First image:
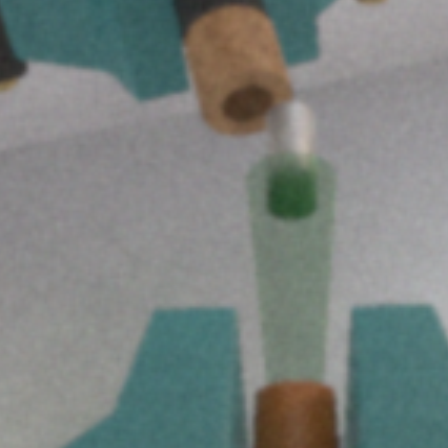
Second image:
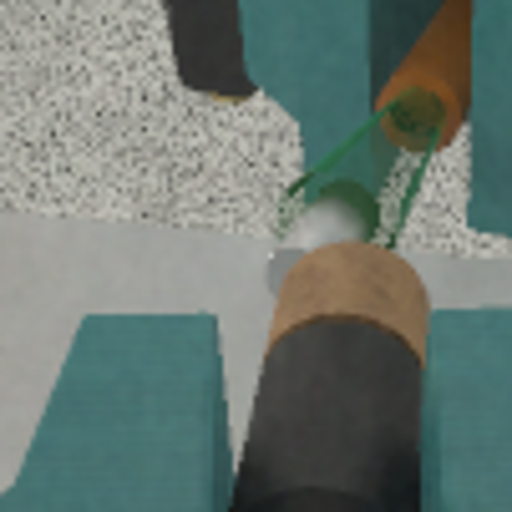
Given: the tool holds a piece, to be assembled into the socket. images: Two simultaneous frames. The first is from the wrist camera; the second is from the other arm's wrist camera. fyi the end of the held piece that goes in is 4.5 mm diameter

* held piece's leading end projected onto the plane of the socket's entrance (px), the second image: (294, 301)
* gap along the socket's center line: 2.6 mm
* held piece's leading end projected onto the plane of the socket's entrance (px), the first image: (283, 95)
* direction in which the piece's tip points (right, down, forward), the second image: [-0.28, 0.49, -0.83]
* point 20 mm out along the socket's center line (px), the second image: (373, 167)
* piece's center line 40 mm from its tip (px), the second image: (455, 64)
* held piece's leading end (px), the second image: (298, 280)
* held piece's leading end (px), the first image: (290, 116)
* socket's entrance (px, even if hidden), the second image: (353, 309)
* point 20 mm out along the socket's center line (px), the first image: (299, 281)
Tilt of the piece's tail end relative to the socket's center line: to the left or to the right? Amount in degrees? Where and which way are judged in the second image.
right, 13 deg
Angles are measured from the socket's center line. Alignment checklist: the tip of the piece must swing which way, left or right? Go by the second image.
right
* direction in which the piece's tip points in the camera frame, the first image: [-0.02, -0.90, 0.44]
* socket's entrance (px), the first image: (247, 104)
